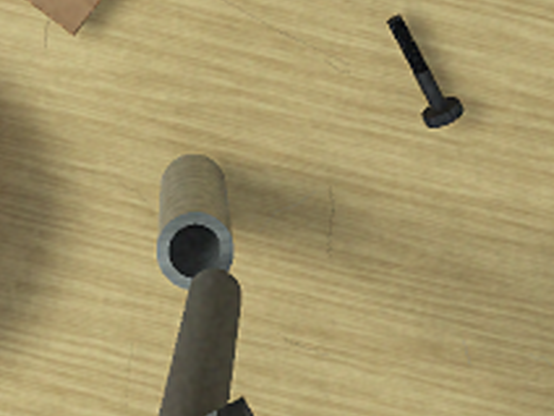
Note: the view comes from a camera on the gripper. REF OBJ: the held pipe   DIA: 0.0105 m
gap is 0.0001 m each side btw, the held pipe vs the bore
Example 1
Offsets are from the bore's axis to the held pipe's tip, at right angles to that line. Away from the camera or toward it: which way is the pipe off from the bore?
away
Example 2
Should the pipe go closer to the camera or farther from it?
Closer
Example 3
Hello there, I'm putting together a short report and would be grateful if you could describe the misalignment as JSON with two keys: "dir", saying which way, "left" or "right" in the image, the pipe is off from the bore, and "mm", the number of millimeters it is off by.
{"dir": "right", "mm": 3.5}
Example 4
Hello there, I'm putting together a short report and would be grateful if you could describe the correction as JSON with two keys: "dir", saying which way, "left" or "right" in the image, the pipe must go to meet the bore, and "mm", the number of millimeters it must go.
{"dir": "left", "mm": 3.5}
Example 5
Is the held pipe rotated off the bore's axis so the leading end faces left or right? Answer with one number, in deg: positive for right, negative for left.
7
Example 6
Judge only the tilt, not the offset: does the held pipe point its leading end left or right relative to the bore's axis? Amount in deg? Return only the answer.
7° right
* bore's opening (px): (195, 251)
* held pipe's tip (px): (215, 295)
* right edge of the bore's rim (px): (221, 249)
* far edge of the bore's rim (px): (196, 278)
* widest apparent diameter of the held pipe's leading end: 55 px
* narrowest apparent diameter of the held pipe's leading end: 52 px
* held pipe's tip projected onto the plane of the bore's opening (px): (214, 280)
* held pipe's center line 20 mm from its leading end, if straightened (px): (219, 349)
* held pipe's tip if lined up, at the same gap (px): (195, 265)
